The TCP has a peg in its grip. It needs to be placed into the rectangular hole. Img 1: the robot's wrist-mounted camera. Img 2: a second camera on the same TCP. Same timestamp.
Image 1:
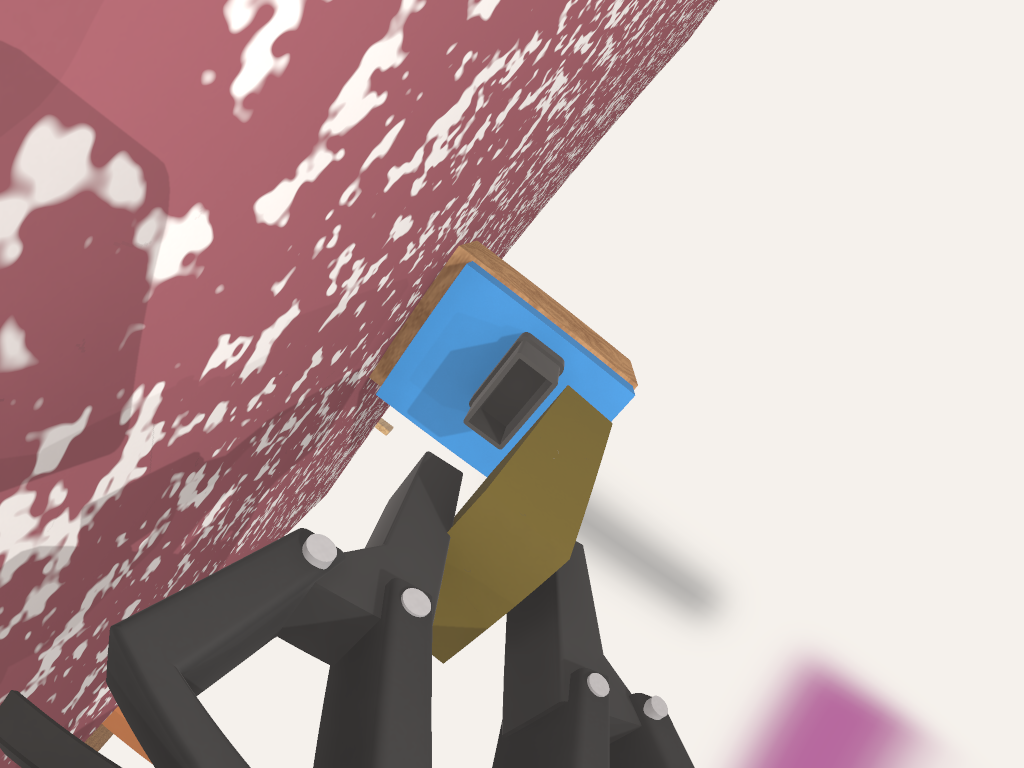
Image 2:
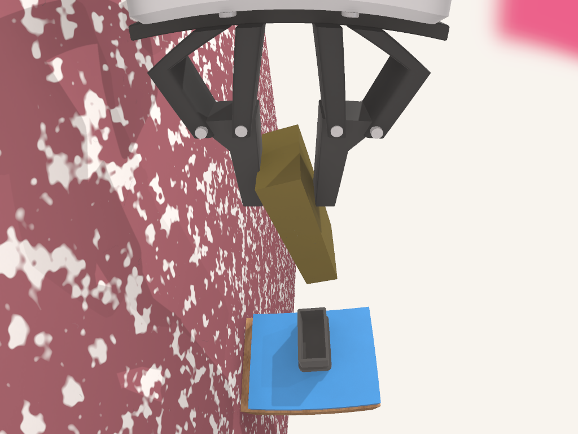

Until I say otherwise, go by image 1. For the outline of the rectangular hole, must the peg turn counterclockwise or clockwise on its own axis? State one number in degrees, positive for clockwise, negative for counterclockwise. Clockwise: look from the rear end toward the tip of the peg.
0
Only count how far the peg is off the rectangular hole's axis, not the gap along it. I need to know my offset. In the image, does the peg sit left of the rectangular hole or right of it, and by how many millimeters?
Right of it, 19.5 mm
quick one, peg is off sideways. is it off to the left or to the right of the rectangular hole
to the right
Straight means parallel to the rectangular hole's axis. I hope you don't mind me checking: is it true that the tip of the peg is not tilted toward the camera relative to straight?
Yes
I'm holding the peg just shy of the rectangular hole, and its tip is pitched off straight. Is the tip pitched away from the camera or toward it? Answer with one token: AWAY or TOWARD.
AWAY
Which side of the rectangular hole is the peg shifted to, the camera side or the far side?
The camera side, 19.8 mm.
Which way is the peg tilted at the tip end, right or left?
Right
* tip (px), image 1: [549, 448]
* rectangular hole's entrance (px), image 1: [509, 403]
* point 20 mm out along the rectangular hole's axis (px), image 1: [503, 419]
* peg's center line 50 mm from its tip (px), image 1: [505, 521]
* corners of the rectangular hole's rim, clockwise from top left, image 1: [519, 358], [552, 383], [499, 444], [468, 421]
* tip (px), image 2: [319, 253]
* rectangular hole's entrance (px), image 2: [312, 333]
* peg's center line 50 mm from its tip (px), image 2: [297, 198]
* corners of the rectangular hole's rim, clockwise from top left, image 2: [300, 311], [323, 309], [326, 357], [301, 358]
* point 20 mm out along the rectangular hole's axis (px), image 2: [311, 325]
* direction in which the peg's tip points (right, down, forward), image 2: [0.30, 0.63, 0.71]
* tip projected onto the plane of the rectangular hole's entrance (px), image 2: [323, 303]
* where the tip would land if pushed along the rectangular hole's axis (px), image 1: [560, 375]
